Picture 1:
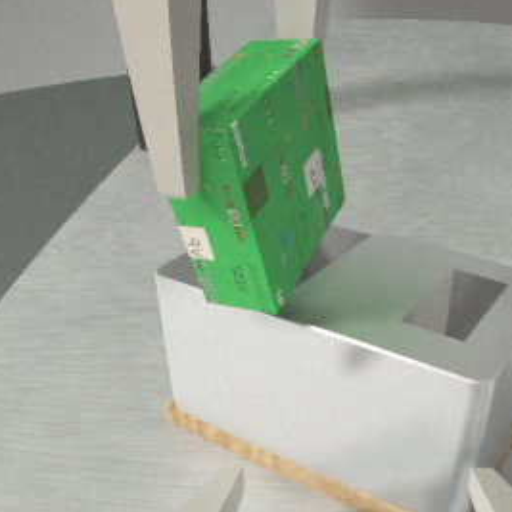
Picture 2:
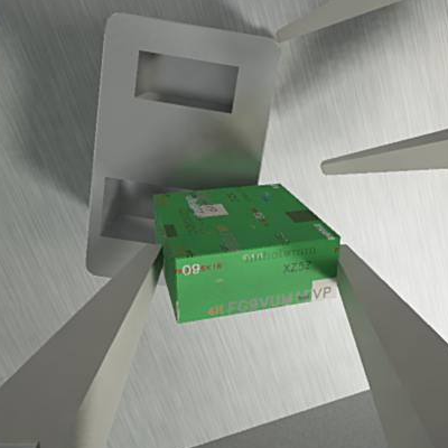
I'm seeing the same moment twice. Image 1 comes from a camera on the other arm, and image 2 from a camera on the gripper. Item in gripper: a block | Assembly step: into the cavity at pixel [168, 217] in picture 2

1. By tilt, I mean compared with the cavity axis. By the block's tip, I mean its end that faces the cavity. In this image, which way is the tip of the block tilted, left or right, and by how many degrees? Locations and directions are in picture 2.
Left, 17 degrees
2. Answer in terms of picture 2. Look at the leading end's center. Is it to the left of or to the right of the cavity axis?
right
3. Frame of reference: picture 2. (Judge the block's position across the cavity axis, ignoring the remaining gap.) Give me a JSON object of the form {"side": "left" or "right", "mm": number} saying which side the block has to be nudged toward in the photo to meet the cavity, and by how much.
{"side": "left", "mm": 22.3}
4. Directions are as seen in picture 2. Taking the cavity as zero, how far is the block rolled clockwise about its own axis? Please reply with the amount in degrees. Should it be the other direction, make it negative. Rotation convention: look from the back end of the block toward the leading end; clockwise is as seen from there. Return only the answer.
-9
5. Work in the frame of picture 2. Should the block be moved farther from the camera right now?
Yes
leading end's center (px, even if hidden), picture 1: (280, 248)
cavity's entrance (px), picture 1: (295, 254)
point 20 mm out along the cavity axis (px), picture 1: (294, 204)
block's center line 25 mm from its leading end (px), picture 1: (265, 186)
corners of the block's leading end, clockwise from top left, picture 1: (284, 195), (344, 201), (276, 314), (209, 302)
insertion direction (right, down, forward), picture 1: [-0.04, 0.81, 0.59]
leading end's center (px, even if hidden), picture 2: (219, 213)
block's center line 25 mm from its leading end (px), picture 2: (233, 235)
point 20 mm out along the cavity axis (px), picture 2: (161, 232)
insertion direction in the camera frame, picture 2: [0.00, -0.25, 0.97]
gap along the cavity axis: 14.5 mm
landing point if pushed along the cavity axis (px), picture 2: (220, 203)
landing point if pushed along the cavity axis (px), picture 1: (281, 286)
